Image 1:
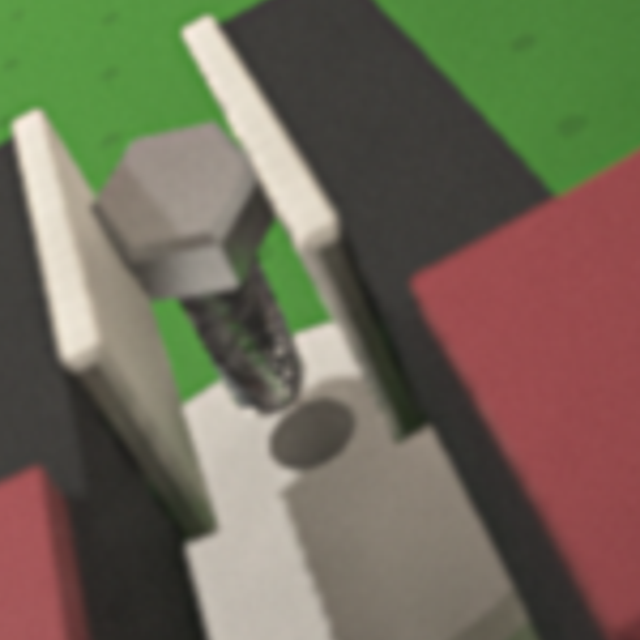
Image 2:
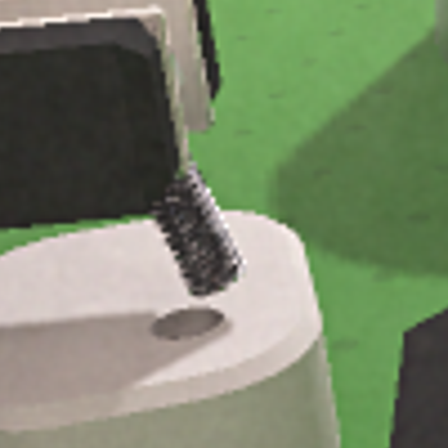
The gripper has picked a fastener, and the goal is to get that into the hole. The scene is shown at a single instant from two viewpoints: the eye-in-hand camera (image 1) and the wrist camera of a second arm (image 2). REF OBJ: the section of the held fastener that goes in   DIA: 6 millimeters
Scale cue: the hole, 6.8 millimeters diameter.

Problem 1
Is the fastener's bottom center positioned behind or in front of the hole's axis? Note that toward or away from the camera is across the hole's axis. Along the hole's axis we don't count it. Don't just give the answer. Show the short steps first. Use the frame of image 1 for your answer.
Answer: Image 1: bottom at (268, 382), hole at (311, 433)
Image 2: bottom at (218, 280), hole at (186, 323)
Let g be the gap along the axis, d the offset away from image 1's camera, and s the offset to the right in image 1
s ≈ -1.0 mm
In image 1 it looks 4.8 mm out along the axis: 0.71 g + 0.7 d + 0.01 s = 4.8
In image 2 it looks 3.6 mm across the axis (right is positive): 0.98 d - 0.18 s = 3.6
Solving: g = 3.3 mm, d = 3.5 mm
So: Behind

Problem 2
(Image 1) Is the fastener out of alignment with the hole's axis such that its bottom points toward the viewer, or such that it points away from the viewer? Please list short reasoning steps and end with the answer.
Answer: Bottom at (268, 382)
20 mm back along its center line: (187, 217)
If it were straight, that would be at (152, 174)
The difference has a component of 44.4 px toward the viewer
At about 8.53 px/mm, that's 44.4 / 8.53 = 5.2 mm
Its rear end leans asin(5.2 / 20) = 15° that way, so its bottom points away from the viewer
So: Away

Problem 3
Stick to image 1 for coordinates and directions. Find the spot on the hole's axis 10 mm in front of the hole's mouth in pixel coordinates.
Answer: (262, 339)

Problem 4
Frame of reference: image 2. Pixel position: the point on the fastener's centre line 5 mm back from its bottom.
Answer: (195, 234)

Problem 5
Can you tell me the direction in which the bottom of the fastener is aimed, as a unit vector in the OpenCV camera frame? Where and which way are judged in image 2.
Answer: [0.35, 0.86, 0.38]

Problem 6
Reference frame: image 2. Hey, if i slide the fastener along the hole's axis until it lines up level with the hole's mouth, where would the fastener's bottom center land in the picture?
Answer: (224, 313)

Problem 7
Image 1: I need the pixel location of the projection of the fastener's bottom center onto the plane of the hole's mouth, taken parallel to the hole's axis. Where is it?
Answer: (284, 411)
